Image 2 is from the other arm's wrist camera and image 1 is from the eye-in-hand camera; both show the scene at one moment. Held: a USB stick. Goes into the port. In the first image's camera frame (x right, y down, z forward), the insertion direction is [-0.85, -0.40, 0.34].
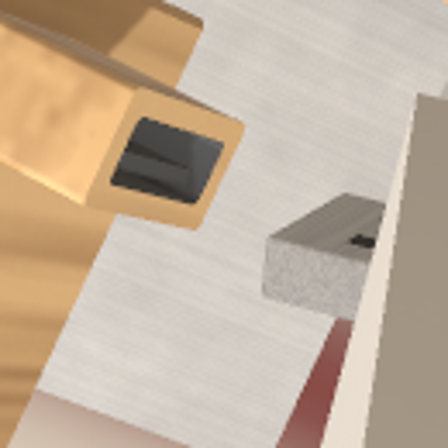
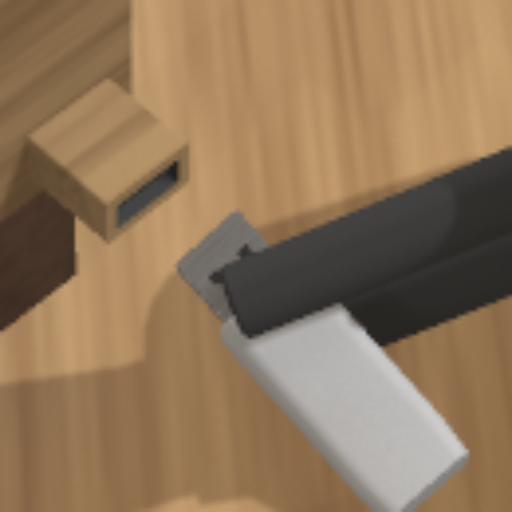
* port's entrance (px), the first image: [169, 162]
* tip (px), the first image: [302, 242]
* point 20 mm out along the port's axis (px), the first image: [397, 279]
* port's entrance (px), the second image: [147, 194]
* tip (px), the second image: [207, 240]
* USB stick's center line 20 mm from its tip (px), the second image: [297, 342]
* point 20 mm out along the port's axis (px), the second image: [243, 275]
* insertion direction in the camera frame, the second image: [-0.69, -0.66, 0.29]
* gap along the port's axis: 1.24 cm
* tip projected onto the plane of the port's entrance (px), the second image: [148, 190]
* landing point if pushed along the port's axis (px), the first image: [164, 171]
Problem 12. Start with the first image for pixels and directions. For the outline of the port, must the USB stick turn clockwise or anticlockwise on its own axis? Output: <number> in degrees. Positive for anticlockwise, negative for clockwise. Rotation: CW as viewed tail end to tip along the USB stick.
-21
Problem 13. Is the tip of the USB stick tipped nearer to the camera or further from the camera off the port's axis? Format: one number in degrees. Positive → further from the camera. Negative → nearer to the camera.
-2
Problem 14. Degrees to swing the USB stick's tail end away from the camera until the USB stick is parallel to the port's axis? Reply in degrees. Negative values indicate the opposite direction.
-2
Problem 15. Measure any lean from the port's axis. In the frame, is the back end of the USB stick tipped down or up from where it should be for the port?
up
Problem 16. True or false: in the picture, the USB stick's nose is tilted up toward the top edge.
False
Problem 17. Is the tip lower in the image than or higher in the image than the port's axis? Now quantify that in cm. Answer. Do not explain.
0.07 cm lower
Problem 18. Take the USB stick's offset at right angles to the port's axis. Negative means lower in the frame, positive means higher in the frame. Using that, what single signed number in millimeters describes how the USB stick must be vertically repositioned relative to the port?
+0.7 mm
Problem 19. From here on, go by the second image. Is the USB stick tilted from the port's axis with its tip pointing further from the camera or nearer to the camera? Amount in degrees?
9 degrees nearer
